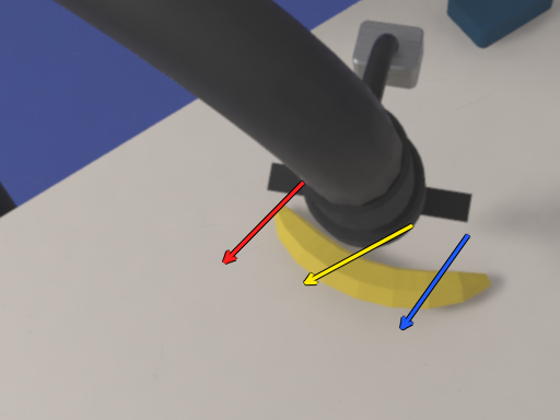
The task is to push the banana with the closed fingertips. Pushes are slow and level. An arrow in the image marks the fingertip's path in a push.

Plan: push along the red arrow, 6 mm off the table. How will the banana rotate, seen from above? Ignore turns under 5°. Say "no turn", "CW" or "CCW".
CCW
